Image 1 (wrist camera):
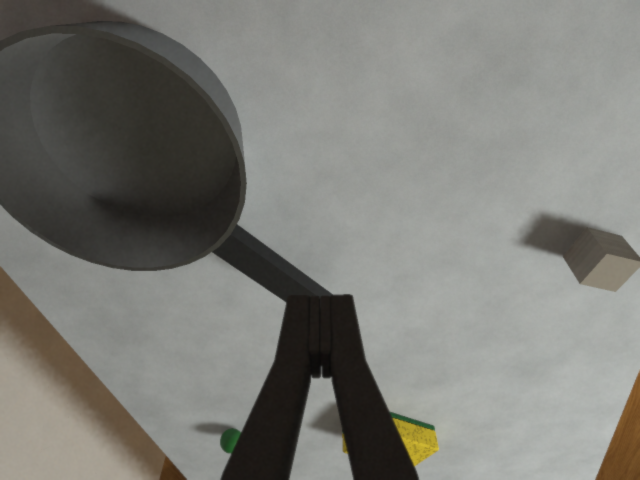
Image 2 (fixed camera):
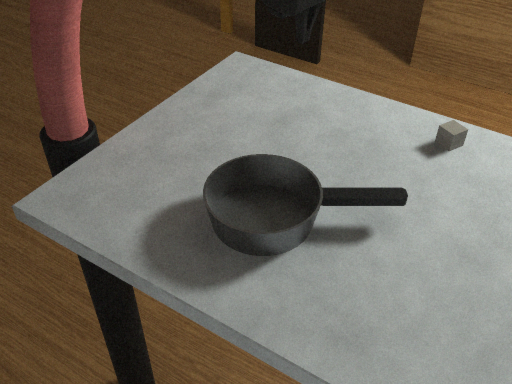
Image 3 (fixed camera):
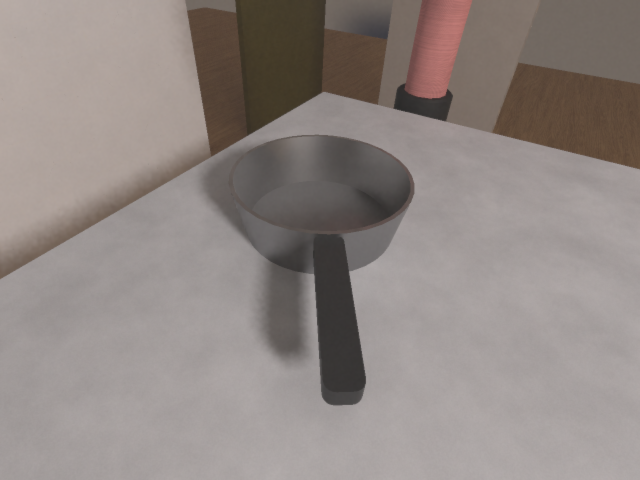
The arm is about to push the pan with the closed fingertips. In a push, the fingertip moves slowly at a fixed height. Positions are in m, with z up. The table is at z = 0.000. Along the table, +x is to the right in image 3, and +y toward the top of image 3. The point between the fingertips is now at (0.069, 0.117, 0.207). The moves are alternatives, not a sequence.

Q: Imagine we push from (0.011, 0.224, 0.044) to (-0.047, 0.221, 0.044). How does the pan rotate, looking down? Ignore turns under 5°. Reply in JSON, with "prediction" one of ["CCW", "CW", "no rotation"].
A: {"prediction": "CCW"}

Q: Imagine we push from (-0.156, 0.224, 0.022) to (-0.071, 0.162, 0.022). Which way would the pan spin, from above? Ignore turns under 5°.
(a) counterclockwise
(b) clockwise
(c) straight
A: c

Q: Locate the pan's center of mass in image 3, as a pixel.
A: (320, 211)

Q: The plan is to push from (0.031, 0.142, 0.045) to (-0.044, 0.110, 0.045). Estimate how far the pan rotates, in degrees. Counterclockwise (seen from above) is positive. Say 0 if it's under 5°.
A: -33

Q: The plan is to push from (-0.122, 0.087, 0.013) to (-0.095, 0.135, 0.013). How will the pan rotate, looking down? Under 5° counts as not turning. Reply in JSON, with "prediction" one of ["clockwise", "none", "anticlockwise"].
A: {"prediction": "clockwise"}

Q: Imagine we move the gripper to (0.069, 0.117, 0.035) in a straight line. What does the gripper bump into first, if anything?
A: Nothing
